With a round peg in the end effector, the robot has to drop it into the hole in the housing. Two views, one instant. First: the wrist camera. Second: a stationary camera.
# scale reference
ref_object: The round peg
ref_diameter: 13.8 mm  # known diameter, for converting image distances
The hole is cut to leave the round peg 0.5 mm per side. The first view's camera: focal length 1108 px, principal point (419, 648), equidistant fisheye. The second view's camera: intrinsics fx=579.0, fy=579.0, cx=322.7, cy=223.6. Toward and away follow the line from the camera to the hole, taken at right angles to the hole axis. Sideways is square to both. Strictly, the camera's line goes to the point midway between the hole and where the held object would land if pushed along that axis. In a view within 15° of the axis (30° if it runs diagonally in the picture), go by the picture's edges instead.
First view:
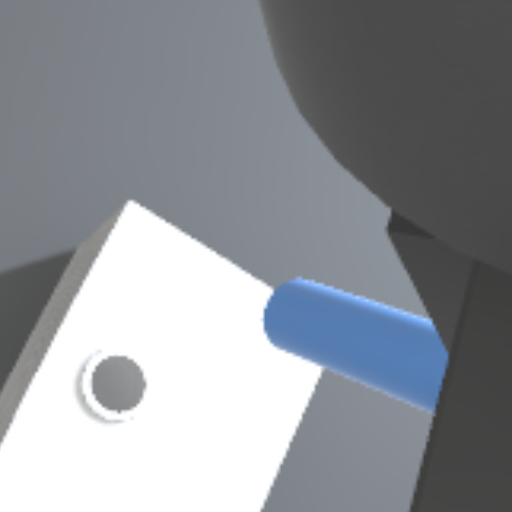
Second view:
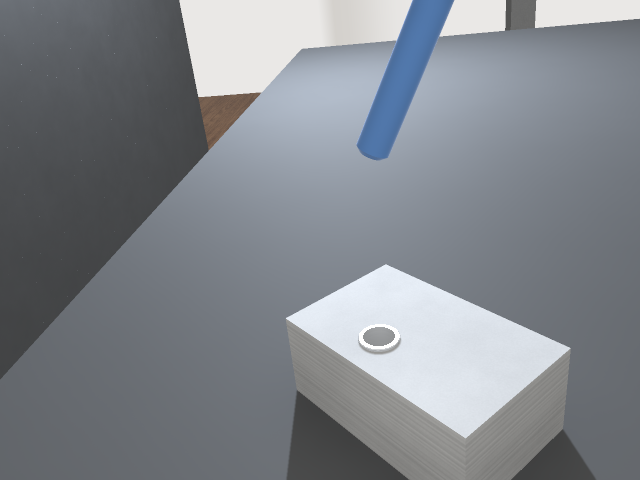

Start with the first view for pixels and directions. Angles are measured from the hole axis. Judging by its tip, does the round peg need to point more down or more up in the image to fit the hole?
down

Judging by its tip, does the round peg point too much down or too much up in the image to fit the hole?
up

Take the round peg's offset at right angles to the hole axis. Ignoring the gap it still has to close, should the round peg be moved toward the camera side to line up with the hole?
Yes

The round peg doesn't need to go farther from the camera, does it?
No, it doesn't.

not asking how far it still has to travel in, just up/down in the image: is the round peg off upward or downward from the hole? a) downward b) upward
a

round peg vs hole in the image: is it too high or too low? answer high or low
low

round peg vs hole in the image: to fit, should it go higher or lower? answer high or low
high
